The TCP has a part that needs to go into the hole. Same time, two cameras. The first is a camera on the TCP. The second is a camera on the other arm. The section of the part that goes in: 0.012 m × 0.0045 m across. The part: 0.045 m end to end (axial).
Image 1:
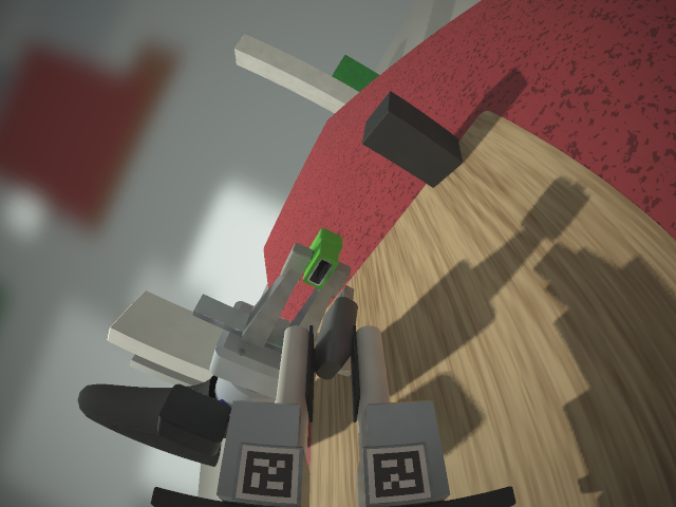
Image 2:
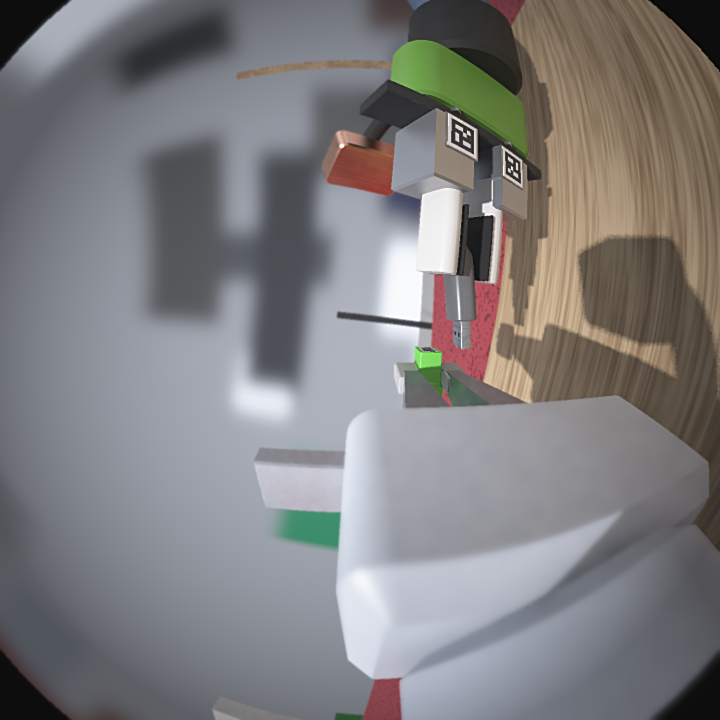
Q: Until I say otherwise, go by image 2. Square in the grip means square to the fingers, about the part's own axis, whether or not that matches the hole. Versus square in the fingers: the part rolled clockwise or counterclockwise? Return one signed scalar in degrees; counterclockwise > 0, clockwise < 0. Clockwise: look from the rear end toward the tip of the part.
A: -28
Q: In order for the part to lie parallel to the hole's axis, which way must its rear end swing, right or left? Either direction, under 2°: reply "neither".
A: Right
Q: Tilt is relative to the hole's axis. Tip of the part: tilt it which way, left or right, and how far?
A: 5° to the left
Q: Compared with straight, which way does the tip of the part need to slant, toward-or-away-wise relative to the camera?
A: Toward the camera
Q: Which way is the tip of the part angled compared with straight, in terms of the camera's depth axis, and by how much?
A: Away from the camera, 3°
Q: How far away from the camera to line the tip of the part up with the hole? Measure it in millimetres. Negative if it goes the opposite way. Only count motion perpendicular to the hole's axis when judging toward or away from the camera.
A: +0.6
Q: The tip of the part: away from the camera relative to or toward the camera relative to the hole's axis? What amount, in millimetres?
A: Toward, 0.6 mm
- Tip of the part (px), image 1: (344, 295)
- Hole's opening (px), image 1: (320, 272)
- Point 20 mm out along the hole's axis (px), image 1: (316, 300)
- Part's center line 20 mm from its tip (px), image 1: (338, 324)
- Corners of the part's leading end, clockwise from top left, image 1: (346, 284), (354, 289), (341, 306), (333, 302)
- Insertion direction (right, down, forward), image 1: [0.03, -0.50, 0.87]
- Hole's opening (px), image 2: (427, 349)
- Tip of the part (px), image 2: (462, 346)
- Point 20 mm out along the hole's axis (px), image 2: (429, 304)
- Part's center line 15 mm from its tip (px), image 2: (460, 312)
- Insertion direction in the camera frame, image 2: [-0.01, 0.98, 0.19]
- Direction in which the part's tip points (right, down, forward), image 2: [0.09, 0.97, 0.21]
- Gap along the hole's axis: 2.3 mm
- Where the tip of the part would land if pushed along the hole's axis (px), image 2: (461, 351)
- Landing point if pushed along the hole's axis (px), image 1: (344, 292)
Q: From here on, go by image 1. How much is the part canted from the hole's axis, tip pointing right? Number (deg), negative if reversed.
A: +6
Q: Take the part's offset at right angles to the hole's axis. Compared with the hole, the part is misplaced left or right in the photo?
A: Right
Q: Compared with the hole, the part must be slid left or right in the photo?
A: Left
